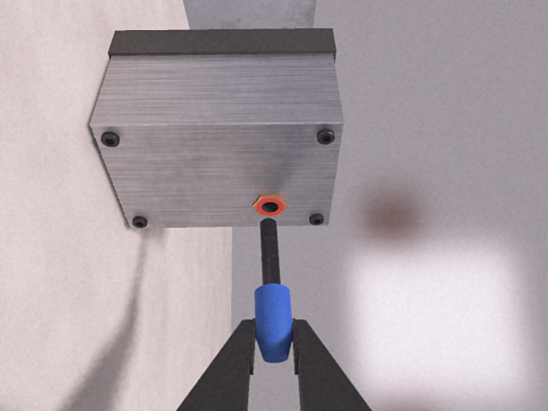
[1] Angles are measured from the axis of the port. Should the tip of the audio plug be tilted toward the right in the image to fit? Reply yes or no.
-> yes

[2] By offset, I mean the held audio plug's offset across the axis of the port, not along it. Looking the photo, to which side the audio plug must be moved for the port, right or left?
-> Right

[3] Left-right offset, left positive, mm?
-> 0.8 mm
